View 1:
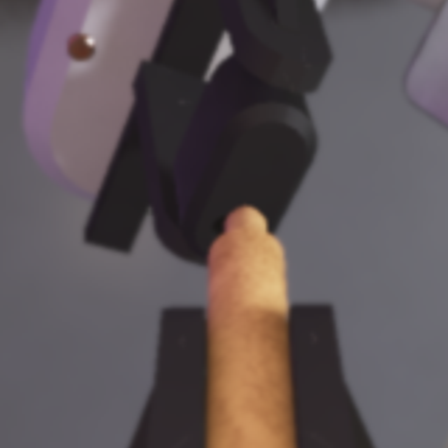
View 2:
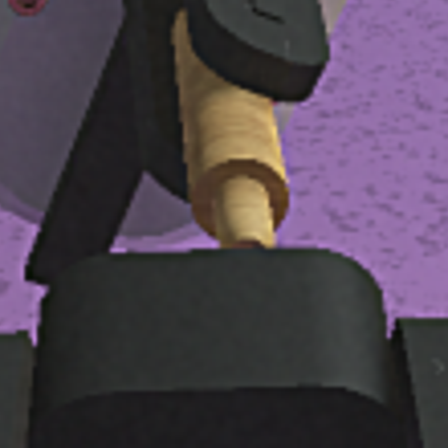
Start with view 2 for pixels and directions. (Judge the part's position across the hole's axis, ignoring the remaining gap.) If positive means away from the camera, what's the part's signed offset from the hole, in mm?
+2.9 mm
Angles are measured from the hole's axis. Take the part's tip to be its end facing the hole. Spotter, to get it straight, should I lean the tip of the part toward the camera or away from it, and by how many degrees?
Away from the camera, 6°
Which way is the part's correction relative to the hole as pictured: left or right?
Left
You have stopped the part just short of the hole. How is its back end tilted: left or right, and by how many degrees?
Left, 2°
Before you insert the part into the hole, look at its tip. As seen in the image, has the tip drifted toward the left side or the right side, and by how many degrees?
The right side, 2 degrees
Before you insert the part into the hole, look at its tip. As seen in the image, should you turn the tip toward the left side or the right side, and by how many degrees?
The left side, 2 degrees
